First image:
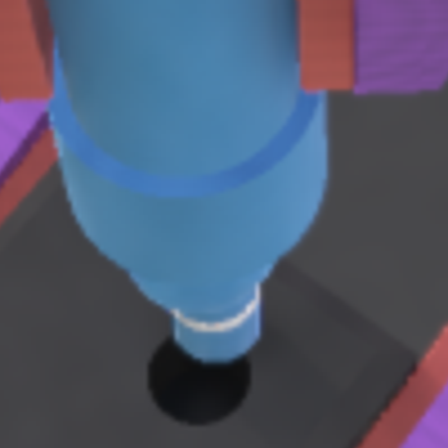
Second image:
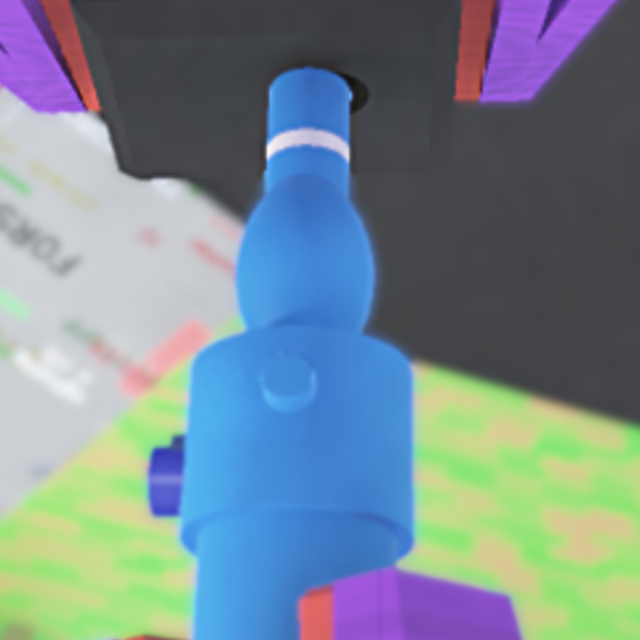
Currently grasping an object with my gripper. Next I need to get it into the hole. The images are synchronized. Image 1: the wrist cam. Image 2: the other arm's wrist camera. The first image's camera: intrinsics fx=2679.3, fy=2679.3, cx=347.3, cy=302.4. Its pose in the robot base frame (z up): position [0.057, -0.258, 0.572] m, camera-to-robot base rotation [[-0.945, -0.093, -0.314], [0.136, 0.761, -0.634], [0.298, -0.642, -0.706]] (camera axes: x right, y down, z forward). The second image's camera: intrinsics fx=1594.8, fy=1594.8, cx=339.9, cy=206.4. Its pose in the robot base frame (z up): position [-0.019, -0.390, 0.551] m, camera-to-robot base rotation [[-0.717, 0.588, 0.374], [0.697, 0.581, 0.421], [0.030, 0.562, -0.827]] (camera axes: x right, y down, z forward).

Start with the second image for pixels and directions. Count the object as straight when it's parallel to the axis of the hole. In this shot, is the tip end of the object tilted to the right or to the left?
It's tilted to the right.
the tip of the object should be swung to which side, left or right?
left
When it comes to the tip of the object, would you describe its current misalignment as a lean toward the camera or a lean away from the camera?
Away
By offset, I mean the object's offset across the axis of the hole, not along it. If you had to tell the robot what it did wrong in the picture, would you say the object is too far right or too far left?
I'd say it's too far left.
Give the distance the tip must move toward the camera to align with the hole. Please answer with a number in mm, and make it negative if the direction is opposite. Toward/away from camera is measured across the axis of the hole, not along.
-2.8
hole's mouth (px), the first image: (199, 375)
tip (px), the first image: (217, 320)
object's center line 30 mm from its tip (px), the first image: (183, 67)
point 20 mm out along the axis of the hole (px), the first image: (177, 243)
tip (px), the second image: (309, 90)
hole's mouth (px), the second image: (324, 96)
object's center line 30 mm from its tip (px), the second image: (297, 548)
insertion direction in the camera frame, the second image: [-0.02, -0.88, 0.47]
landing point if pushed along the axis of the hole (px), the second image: (309, 72)
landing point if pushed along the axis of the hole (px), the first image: (218, 328)
